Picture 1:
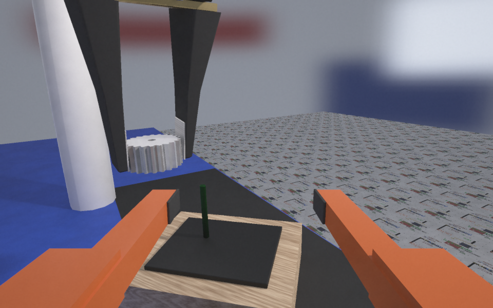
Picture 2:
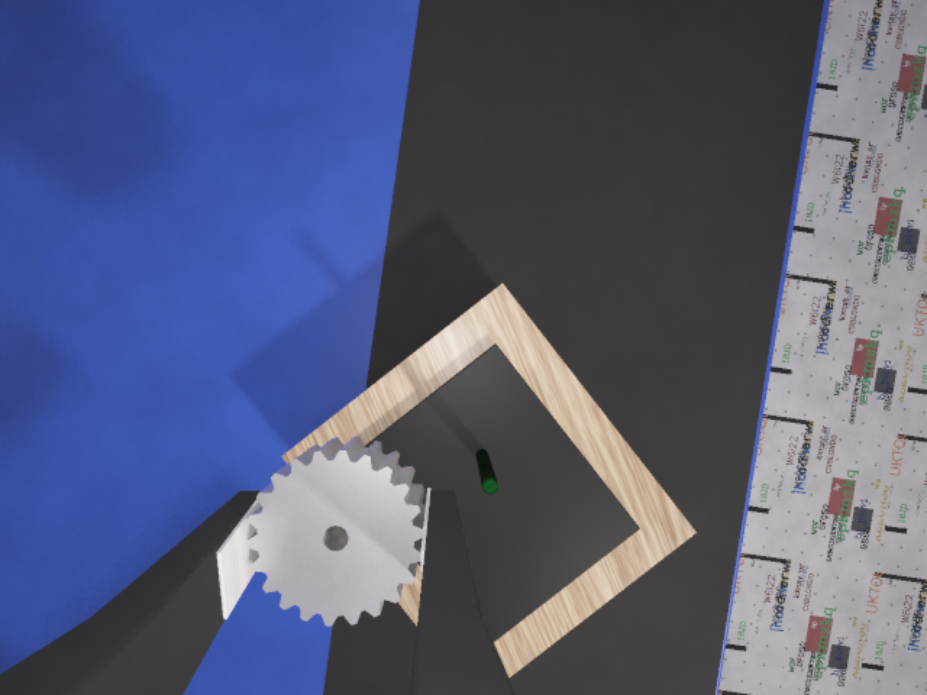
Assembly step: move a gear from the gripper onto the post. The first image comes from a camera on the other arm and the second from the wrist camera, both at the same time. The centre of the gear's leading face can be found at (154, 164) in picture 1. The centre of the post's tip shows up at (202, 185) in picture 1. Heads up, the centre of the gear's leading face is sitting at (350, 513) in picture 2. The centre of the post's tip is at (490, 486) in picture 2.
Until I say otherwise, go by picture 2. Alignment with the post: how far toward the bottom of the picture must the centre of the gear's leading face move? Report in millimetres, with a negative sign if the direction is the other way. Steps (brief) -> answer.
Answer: Leading end at (350, 513), post at (490, 486)
Gap along the axis ≈ 30.5 mm
Pushed straight on, it lands at (366, 487)
Its miss has a component of 0.3 px toward the bottom of the picture
Scale that way ≈ 2.78 px/mm
Offset = 0.3 / 2.78 = 0.1 mm
So: -0.1
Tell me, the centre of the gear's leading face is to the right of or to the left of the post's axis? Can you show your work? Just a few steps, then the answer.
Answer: Leading end at (350, 513), post at (490, 486)
Gap along the axis ≈ 30.5 mm
Pushed straight on, it lands at (366, 487)
Its miss has a component of 123.5 px left
Scale that way ≈ 2.8 px/mm
Offset = 123.5 / 2.8 = 44.1 mm
So: Left
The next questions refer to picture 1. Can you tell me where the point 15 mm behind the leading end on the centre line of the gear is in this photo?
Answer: (152, 147)
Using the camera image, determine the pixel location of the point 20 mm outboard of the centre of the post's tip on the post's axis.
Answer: (201, 165)
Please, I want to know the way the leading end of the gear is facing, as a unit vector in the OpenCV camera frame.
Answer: [0.03, 0.96, 0.27]
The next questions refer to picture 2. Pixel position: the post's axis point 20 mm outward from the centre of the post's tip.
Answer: (494, 502)
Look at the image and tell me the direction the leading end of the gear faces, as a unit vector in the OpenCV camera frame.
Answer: [-0.01, -0.03, 1.00]
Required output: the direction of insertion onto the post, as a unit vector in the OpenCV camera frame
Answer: [-0.01, -0.03, 1.00]
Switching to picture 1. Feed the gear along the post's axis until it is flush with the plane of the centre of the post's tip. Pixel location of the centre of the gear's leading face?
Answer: (158, 197)
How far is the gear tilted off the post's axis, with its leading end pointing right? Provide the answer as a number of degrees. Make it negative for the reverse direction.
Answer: 0
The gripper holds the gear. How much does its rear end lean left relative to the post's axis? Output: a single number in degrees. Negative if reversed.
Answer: 0
